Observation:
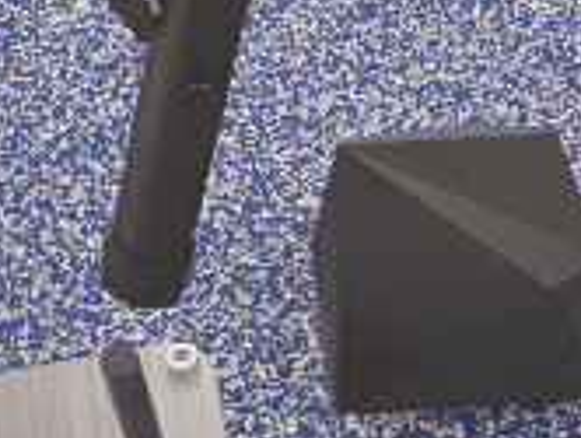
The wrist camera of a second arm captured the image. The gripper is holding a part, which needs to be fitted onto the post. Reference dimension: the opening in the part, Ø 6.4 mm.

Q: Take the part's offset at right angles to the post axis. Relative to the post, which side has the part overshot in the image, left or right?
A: Right

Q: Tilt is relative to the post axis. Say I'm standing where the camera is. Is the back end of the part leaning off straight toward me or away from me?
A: Away

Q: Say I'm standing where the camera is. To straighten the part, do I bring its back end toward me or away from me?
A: Toward

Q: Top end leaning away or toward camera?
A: away

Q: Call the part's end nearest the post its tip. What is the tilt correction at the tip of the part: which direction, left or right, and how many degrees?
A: Right, 20°

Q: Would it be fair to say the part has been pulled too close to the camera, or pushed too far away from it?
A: pushed

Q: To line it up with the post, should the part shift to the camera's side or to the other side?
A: the camera's side
